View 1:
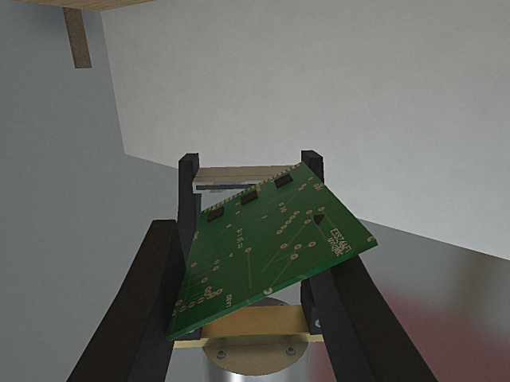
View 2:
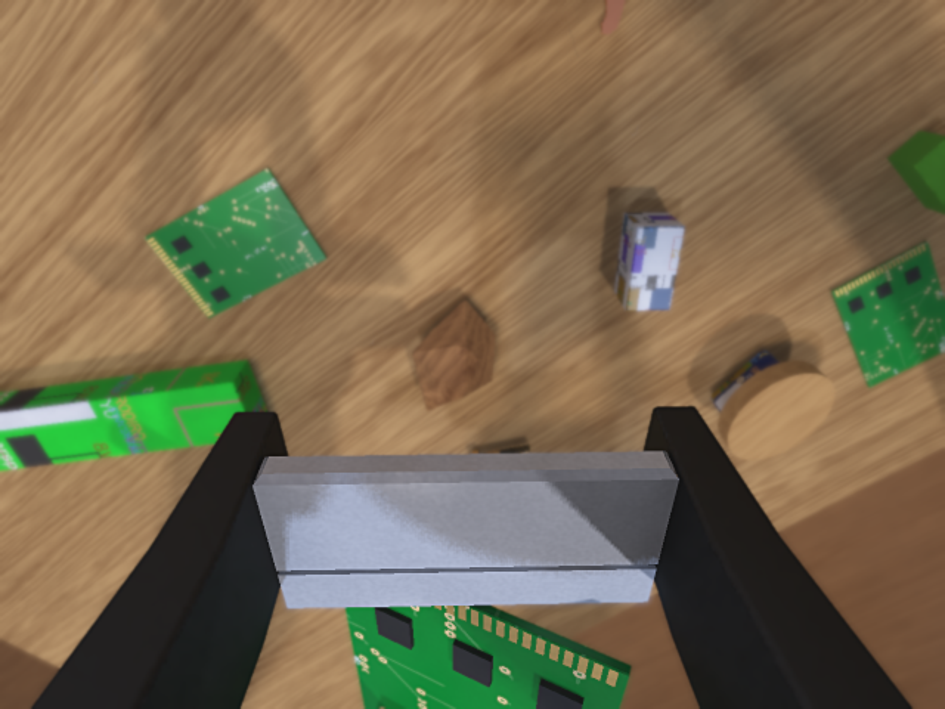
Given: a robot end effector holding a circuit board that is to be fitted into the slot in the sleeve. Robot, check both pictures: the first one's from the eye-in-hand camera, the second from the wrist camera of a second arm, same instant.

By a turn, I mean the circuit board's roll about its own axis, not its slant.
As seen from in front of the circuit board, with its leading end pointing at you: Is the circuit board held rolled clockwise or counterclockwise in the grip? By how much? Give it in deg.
26 degrees clockwise
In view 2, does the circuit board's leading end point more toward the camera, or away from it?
toward
